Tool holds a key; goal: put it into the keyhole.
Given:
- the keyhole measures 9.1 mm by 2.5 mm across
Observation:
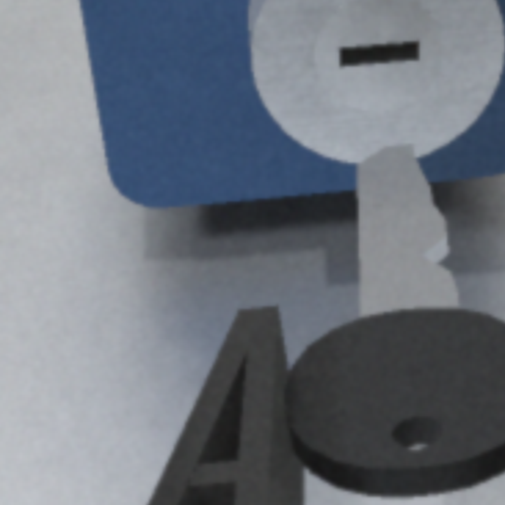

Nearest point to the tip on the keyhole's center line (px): (401, 153)
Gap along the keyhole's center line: 23 mm
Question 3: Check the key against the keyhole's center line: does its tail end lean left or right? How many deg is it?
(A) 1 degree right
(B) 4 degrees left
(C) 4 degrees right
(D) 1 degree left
B
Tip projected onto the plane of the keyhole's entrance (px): (378, 54)
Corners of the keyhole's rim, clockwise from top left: (338, 47), (418, 40), (419, 59), (339, 67)
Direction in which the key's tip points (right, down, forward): [-0.05, -0.57, 0.82]
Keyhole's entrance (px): (379, 53)
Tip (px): (400, 153)
